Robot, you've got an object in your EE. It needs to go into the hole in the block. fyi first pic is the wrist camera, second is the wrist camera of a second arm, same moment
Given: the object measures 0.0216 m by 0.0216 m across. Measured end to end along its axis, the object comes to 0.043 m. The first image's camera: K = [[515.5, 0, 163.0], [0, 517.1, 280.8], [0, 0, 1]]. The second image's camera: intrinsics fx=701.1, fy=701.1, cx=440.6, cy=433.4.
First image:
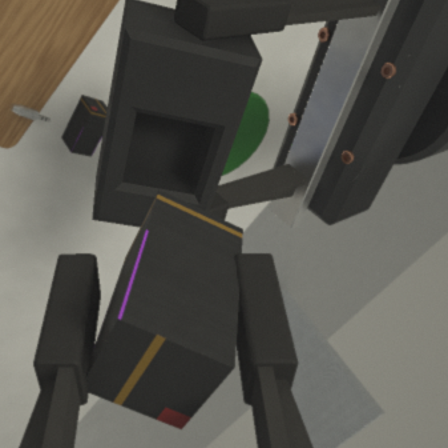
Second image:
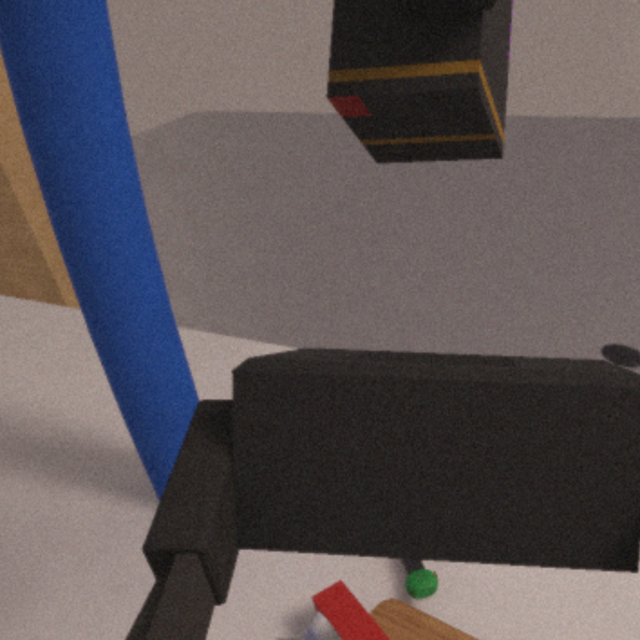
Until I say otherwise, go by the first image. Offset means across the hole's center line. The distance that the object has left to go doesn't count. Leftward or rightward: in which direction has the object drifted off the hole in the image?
Rightward
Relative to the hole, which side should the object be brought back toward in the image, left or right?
Left
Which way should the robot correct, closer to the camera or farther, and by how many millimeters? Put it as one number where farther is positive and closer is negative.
-3 mm
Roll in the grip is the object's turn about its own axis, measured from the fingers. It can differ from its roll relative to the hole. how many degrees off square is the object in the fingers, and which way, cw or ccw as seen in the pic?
24.0° cw
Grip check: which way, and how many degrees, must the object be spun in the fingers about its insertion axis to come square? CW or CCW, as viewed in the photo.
CCW 24.0°
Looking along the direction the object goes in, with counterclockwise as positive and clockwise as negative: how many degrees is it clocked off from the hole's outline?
-10.3°
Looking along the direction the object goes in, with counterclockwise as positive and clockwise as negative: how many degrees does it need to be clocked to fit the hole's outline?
10.3°
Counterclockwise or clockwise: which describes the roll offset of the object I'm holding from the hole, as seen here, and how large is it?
Clockwise, 10.3°.
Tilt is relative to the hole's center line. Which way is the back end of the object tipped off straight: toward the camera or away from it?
The back end is tipped toward the camera.
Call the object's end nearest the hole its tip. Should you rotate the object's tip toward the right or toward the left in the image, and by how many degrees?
Toward the left, 10.9°
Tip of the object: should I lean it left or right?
Left.
